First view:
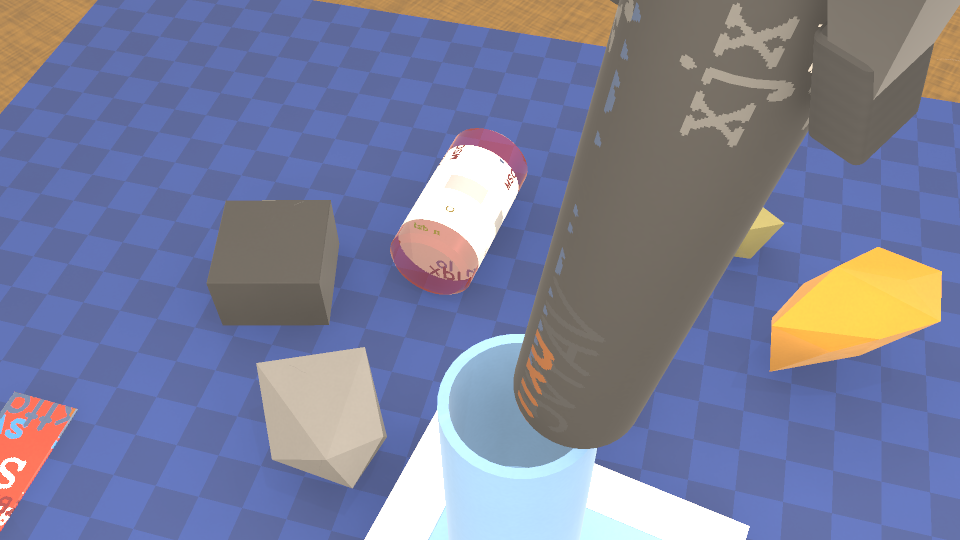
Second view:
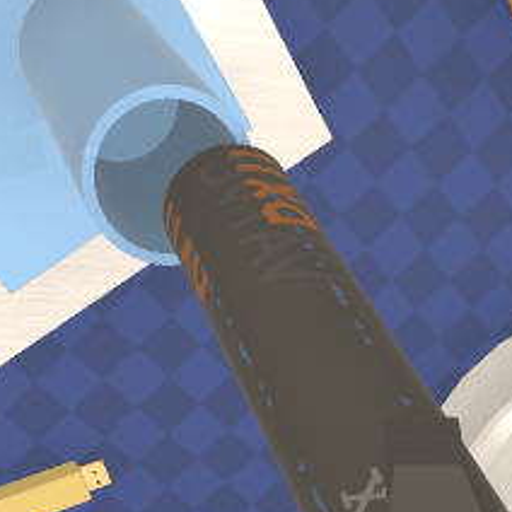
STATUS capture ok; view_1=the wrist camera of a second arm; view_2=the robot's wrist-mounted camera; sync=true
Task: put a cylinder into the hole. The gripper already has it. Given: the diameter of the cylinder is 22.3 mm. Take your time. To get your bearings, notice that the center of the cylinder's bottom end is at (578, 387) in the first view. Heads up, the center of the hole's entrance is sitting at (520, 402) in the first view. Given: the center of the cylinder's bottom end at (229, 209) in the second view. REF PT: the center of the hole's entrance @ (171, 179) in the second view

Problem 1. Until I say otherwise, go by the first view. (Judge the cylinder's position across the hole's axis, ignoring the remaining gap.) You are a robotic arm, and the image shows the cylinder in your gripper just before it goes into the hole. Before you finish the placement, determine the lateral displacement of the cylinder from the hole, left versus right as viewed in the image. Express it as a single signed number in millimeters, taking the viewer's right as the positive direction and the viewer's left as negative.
+9.6 mm
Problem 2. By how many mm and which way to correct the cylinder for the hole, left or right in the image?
9.6 mm left
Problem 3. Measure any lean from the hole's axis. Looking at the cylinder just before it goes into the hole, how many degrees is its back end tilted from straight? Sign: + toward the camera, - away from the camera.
+5.5°
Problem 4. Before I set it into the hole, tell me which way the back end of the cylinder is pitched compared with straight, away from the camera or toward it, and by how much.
Toward the camera by 5.5°
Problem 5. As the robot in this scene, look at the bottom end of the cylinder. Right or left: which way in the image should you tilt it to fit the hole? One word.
right
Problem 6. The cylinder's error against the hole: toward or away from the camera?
Away
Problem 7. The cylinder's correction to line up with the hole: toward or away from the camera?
Toward
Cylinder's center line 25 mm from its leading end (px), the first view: (608, 315)
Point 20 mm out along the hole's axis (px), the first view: (523, 336)
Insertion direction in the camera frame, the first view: [0.01, 0.62, 0.78]
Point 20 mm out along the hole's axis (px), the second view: (200, 223)
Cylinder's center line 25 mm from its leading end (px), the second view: (275, 291)
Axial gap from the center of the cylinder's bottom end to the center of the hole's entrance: 2.8 mm
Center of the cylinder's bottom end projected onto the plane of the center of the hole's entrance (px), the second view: (224, 203)
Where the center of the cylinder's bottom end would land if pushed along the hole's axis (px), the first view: (576, 395)
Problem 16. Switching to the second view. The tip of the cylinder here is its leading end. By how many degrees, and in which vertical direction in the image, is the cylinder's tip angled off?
8.5° up
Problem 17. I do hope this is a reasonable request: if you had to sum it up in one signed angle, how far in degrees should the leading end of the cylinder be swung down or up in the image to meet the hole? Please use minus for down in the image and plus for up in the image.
-8.5°
